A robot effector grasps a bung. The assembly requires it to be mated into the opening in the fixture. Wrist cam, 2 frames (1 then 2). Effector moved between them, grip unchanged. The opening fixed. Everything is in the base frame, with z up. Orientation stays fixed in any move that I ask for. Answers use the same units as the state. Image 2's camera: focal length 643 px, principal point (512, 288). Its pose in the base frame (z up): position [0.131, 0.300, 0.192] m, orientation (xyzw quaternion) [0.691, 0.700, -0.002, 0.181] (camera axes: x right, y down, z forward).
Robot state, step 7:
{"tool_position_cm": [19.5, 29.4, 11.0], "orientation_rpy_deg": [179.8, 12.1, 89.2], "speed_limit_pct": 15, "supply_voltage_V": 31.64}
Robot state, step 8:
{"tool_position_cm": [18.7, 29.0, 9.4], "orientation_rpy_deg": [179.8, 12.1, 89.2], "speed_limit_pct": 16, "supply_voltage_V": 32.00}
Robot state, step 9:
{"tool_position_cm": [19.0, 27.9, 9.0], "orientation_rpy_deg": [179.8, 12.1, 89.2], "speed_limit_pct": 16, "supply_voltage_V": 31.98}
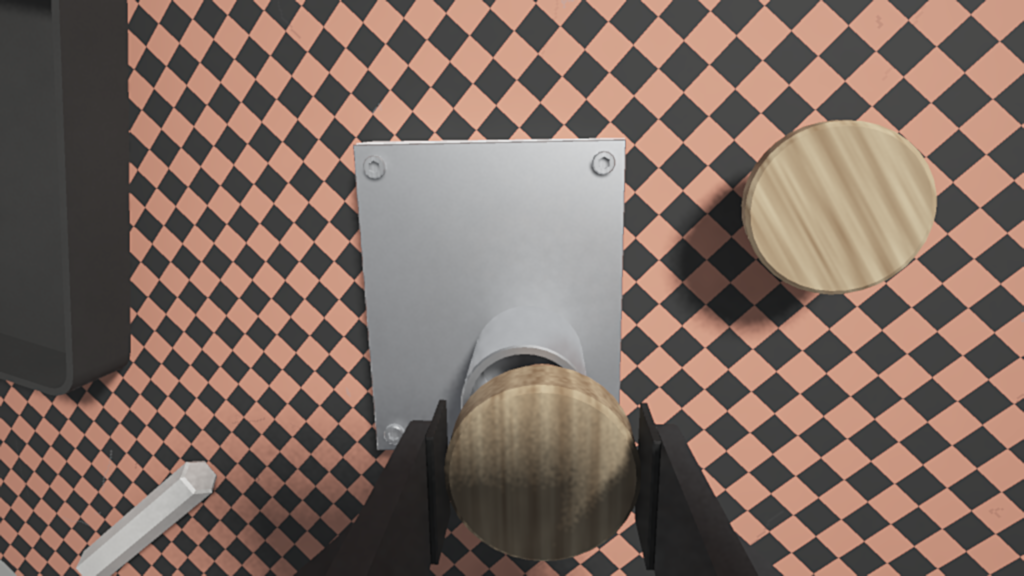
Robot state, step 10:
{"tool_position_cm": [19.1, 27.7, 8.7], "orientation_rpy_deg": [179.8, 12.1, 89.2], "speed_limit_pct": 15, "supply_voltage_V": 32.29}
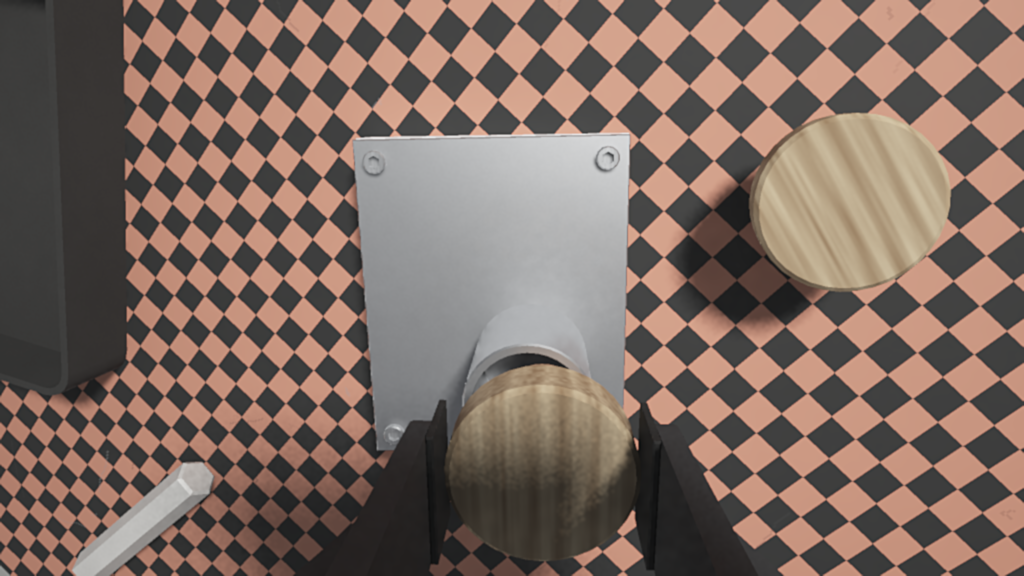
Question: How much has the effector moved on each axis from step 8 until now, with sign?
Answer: [0.4, -1.3, -0.7]

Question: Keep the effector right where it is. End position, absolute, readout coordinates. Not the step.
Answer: [19.1, 27.7, 8.7]
